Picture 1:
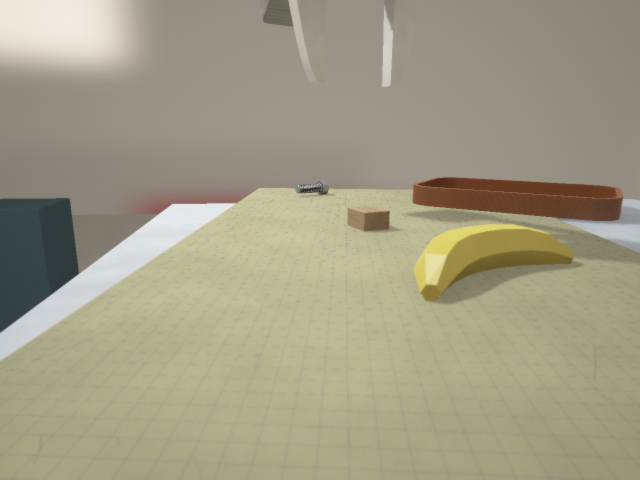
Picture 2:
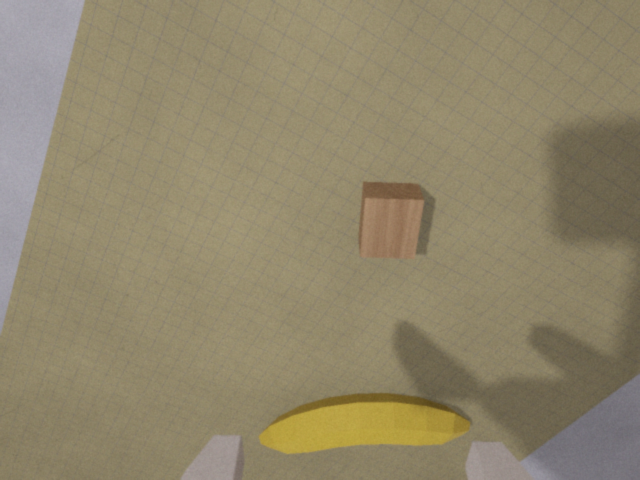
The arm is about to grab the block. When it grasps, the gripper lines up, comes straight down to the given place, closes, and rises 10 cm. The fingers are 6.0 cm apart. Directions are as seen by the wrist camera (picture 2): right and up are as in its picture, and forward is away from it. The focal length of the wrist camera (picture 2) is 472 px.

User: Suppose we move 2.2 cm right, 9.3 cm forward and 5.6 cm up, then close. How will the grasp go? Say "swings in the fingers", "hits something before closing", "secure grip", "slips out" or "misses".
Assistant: secure grip

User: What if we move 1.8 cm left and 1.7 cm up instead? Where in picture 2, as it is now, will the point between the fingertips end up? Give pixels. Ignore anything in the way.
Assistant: (286, 387)

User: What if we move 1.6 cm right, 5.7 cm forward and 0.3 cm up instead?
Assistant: (387, 376)

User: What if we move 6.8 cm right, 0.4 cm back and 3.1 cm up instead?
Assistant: (620, 336)

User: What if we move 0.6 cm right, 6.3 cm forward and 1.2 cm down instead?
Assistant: (359, 408)

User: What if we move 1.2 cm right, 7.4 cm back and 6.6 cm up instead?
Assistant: (520, 147)
